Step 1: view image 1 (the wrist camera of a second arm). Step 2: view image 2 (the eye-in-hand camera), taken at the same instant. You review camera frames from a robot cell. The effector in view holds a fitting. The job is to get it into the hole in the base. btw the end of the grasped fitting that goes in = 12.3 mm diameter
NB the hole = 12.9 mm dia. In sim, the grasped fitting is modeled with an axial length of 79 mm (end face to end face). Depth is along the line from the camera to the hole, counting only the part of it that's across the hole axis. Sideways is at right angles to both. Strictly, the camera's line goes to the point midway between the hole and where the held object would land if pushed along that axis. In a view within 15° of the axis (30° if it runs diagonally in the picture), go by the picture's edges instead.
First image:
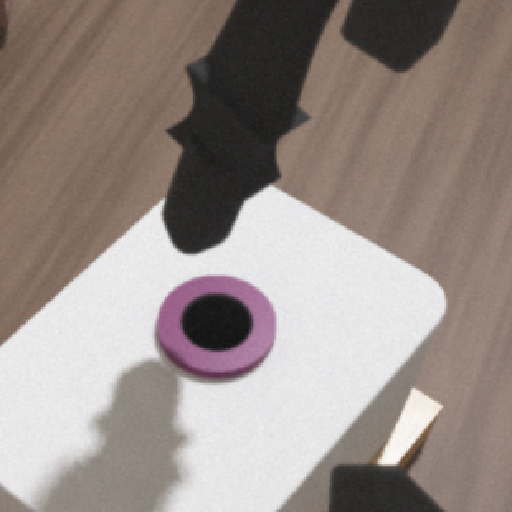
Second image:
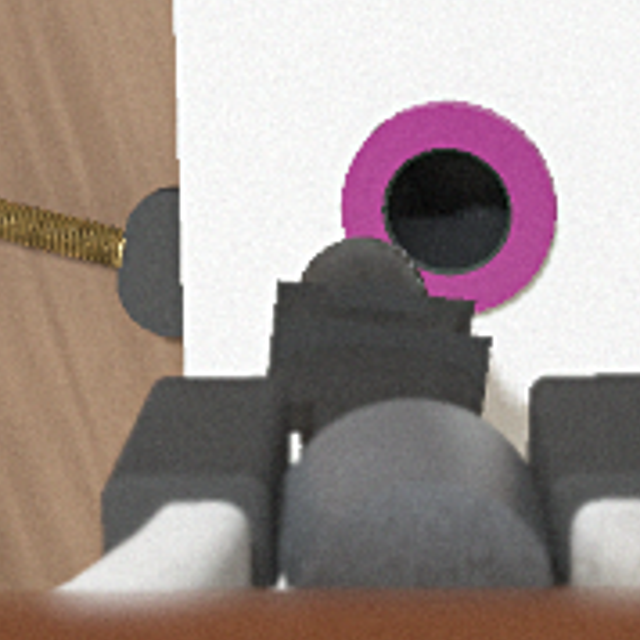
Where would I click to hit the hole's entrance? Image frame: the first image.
[216, 321]
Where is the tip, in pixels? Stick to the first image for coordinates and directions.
[188, 239]
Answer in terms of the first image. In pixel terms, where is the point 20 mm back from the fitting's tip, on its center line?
[220, 160]
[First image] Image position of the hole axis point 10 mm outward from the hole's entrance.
[219, 288]
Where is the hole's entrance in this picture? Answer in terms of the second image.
[446, 212]
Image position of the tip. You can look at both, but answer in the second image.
[358, 288]
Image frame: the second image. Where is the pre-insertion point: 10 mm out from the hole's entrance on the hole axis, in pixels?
[433, 239]
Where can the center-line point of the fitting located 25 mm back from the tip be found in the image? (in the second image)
[372, 355]
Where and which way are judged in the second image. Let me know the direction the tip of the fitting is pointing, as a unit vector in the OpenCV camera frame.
[-0.07, -0.25, 0.97]
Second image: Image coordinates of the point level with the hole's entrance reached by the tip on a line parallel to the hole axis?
[392, 228]
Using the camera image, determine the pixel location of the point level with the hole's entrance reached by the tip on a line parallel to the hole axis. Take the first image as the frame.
[186, 312]
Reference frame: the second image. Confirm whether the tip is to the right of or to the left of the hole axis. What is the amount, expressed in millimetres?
Left, 4.3 mm
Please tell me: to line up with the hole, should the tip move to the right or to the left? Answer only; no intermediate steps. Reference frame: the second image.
Right
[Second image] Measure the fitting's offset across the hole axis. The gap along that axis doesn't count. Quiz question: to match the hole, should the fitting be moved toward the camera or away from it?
Toward it
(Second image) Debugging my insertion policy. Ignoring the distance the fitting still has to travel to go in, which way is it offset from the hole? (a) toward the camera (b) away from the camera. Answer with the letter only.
b
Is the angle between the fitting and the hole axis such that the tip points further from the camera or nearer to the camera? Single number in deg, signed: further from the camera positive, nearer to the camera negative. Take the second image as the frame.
11
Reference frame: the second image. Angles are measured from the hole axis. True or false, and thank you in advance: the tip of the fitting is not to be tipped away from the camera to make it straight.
True
